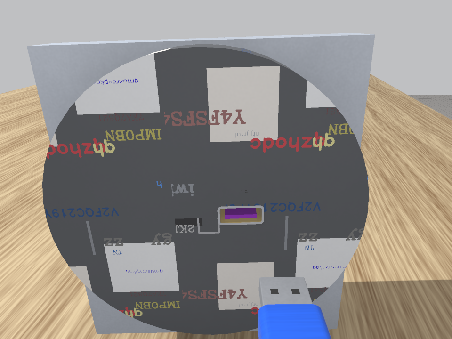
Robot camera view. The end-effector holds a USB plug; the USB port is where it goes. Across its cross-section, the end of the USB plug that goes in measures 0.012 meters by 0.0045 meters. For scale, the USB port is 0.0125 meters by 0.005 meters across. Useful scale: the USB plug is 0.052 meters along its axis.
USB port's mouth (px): [240, 215]
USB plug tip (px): [281, 283]
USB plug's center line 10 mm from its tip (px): [287, 311]
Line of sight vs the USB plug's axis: 40.6°
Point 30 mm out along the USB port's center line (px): [245, 286]
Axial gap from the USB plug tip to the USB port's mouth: 16 mm
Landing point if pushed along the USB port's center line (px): [273, 247]
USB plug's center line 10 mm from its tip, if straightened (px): [287, 312]
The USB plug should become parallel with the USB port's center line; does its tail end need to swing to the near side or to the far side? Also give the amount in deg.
Far side, 1.5°
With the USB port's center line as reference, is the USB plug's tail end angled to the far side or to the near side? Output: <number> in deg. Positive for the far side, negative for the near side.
-1.5
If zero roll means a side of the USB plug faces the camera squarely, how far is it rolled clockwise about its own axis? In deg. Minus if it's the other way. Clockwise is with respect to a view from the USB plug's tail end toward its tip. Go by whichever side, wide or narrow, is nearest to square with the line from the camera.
12.7
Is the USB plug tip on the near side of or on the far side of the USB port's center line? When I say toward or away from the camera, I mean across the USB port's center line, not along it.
Far side
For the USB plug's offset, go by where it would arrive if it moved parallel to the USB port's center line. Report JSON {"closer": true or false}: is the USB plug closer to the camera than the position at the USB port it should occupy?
{"closer": false}
